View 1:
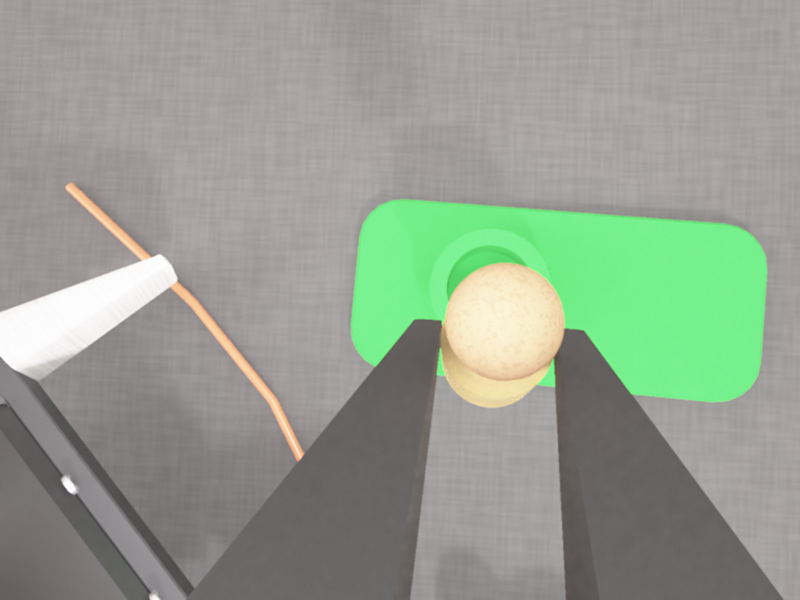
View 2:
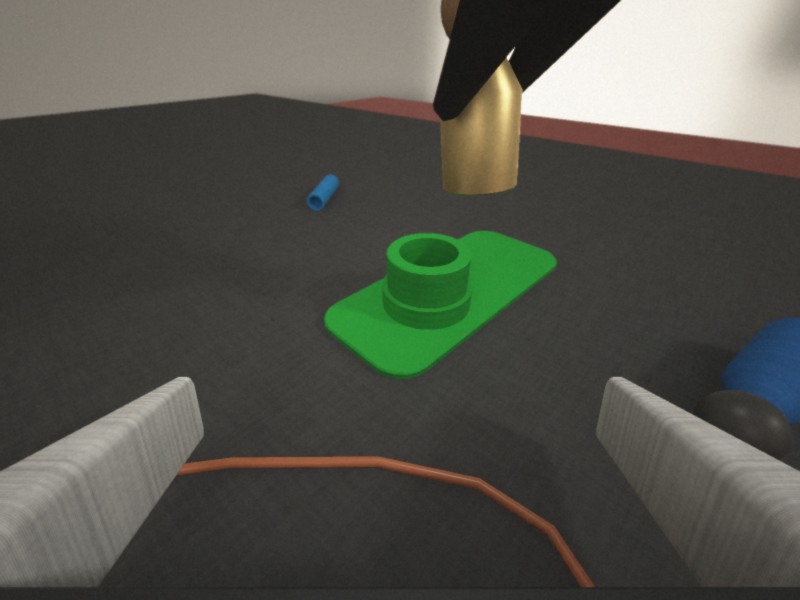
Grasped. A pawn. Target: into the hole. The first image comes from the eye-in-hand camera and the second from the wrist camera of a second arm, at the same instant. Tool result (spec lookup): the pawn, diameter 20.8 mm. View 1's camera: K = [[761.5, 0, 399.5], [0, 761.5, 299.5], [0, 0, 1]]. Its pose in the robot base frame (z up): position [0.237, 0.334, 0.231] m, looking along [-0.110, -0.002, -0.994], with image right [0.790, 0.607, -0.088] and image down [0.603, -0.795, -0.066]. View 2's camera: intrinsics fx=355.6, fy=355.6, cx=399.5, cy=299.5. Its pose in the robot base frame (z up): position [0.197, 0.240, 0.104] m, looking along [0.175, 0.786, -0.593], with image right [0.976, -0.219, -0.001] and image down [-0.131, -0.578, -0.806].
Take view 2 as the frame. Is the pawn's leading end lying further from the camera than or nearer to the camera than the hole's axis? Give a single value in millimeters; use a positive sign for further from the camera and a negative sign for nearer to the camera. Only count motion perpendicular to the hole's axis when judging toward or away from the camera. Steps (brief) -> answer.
Lower end at (479, 186), hole at (428, 251)
Gap along the axis ≈ 27.4 mm
Pushed straight in, it lands at (468, 267)
Its miss has a component of 13.3 px nearer to the camera
Scale that way ≈ 1.42 px/mm
Offset = 13.3 / 1.42 = 9.4 mm
=> -9.4
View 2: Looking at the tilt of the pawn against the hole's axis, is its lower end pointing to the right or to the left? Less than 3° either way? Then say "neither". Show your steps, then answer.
Lower end at (479, 186)
20 mm back along its center line: (479, 108)
If it were straight, that would be at (489, 109)
The difference has a component of 9.0 px to the left
At about 3.92 px/mm, that's 9.0 / 3.92 = 2.3 mm
Its tail end leans asin(2.3 / 20) = 7° that way, so its lower end points to the right
=> right
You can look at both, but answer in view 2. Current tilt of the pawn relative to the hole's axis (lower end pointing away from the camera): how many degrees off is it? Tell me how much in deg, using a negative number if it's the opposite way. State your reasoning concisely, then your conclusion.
Lower end at (479, 186)
20 mm back along its center line: (479, 108)
If it were straight, that would be at (489, 109)
The difference has a component of 1.2 px further from the camera
At about 0.63 px/mm, that's 1.2 / 0.63 = 1.9 mm
Its tail end leans asin(1.9 / 20) = 5° that way, so its lower end points nearer to the camera
=> -5
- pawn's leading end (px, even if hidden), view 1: (491, 358)
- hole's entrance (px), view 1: (490, 288)
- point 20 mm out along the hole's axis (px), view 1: (492, 281)
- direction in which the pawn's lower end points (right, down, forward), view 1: [0.07, 0.21, 0.97]
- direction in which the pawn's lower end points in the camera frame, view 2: [0.10, 0.86, 0.50]
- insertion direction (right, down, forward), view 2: [0.00, 0.81, 0.59]
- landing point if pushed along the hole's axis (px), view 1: (487, 356)
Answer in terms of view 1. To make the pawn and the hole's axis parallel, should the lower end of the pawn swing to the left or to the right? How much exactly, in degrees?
right, 1°
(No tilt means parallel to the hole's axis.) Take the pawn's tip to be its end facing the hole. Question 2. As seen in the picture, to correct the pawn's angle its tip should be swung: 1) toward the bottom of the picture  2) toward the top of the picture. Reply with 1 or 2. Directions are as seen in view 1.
2
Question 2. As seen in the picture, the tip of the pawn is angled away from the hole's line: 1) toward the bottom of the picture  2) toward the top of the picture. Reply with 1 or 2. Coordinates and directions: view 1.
1
